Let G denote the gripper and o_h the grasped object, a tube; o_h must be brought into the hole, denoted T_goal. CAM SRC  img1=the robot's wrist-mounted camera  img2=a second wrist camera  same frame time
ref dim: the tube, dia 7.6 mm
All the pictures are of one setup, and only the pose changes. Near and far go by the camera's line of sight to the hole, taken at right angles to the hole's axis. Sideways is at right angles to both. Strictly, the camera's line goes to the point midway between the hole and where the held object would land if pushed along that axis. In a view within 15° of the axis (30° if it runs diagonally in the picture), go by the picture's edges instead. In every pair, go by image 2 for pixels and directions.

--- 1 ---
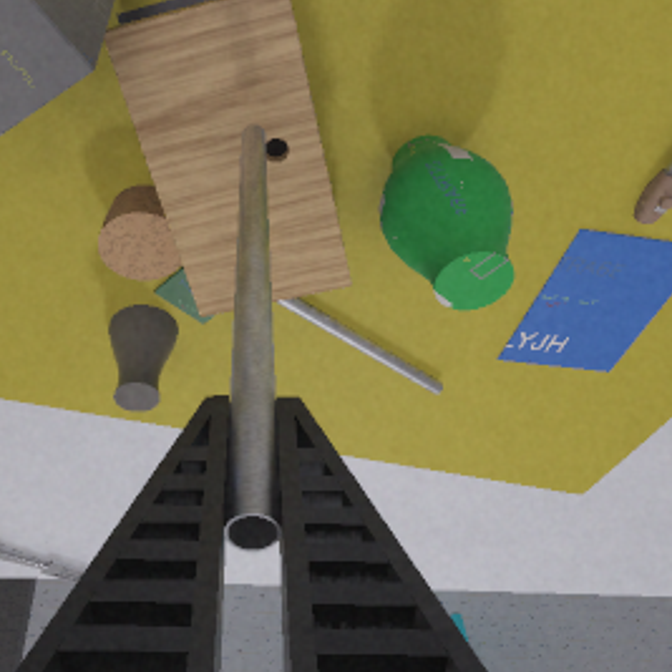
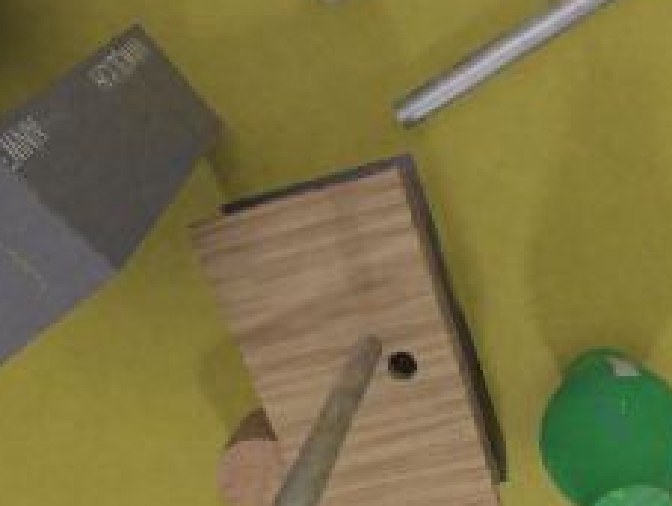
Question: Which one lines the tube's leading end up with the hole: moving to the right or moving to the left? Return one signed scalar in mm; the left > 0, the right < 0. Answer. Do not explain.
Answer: -10.6

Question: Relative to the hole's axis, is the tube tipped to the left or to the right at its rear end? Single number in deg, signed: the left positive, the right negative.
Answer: 0

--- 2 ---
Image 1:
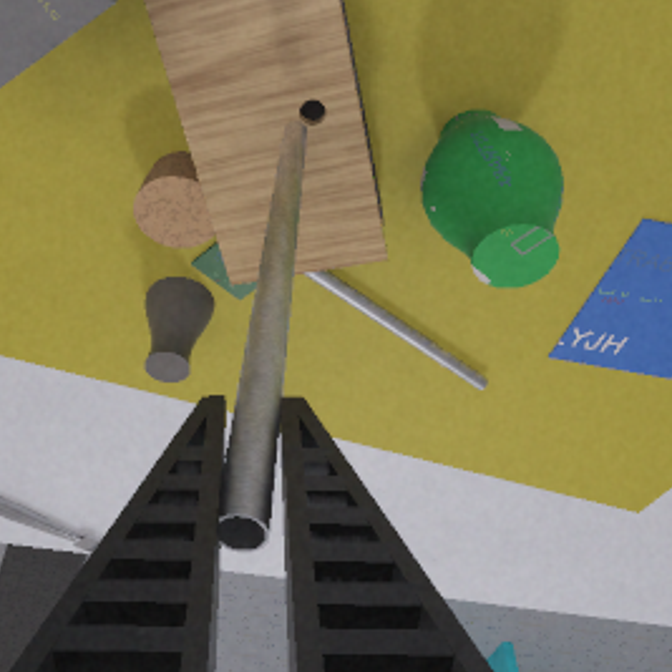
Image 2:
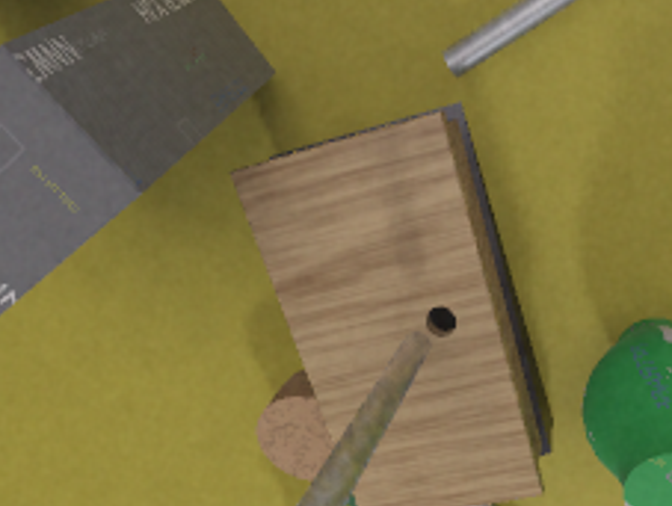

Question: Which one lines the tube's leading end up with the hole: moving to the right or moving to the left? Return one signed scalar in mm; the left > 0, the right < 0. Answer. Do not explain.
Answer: -5.0

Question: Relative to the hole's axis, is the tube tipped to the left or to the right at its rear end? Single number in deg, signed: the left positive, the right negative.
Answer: 0

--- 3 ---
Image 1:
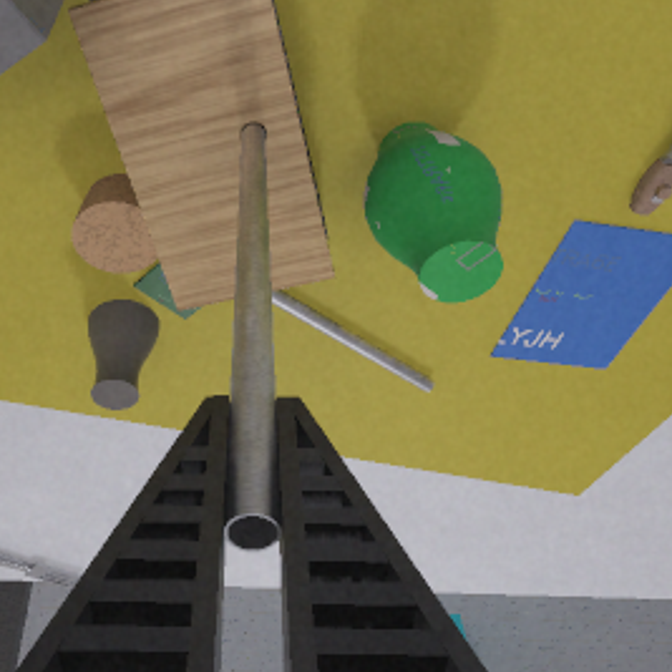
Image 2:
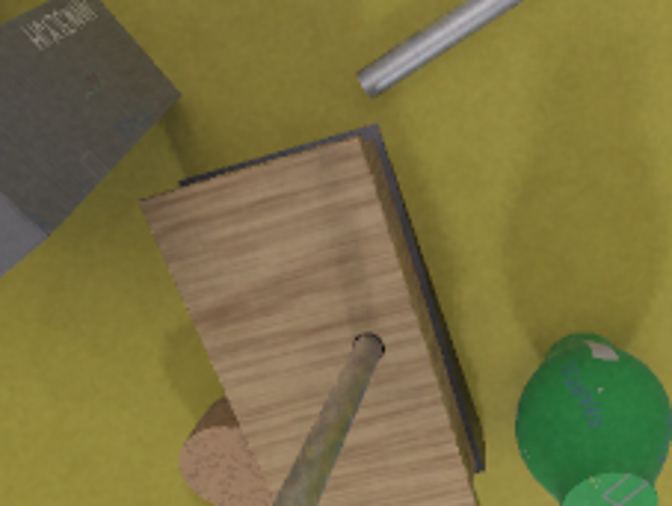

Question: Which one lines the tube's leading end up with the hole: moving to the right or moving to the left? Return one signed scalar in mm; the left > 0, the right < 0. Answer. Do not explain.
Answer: 0.0

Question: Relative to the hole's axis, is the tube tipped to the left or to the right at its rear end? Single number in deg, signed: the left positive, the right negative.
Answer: 0
